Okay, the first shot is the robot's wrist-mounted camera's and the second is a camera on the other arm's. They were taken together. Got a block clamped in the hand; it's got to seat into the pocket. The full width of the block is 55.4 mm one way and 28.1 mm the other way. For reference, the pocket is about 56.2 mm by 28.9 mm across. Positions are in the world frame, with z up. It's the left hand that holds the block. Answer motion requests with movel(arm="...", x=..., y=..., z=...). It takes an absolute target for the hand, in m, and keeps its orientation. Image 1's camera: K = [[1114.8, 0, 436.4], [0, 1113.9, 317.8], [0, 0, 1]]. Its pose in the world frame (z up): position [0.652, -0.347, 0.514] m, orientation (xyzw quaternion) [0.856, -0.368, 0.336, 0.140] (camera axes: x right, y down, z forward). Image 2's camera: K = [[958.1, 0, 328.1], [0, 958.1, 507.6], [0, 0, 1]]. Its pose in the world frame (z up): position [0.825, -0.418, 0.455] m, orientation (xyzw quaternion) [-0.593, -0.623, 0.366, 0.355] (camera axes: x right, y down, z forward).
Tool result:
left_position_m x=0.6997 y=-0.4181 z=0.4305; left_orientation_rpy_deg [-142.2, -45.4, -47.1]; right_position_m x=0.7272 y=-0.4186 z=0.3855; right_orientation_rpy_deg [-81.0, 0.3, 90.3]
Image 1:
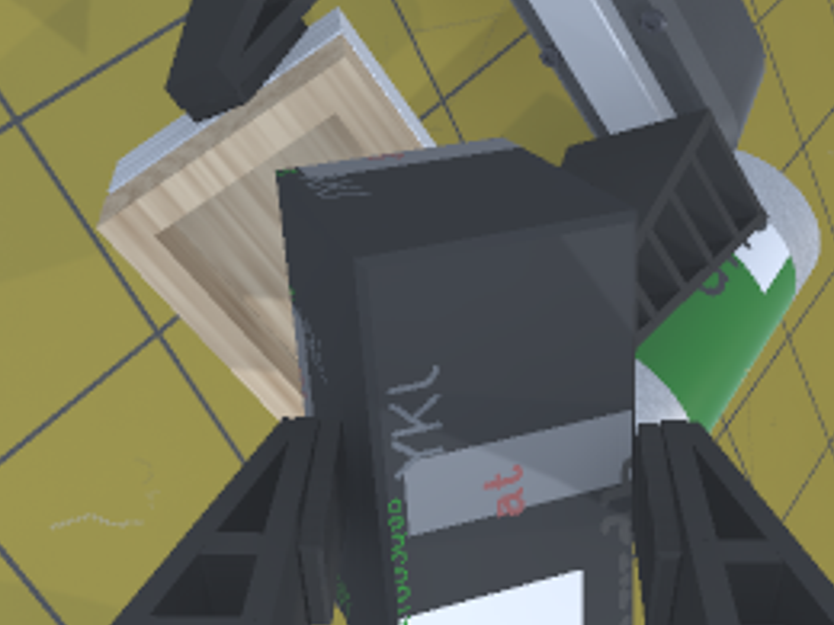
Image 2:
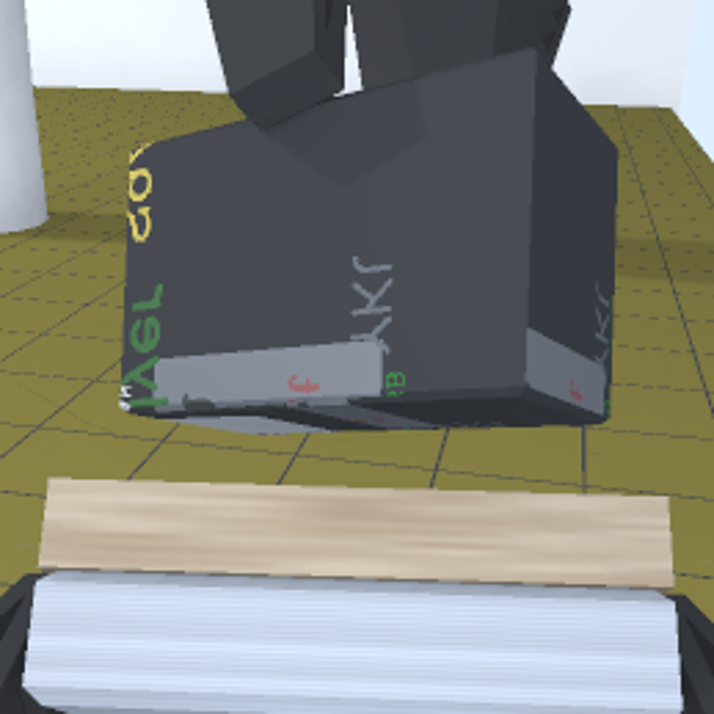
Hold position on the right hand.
movel(arm="right", x=0.7272, y=-0.4186, z=0.3855)

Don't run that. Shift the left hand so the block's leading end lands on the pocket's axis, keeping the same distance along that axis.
movel(arm="left", x=0.6963, y=-0.4182, z=0.4270)
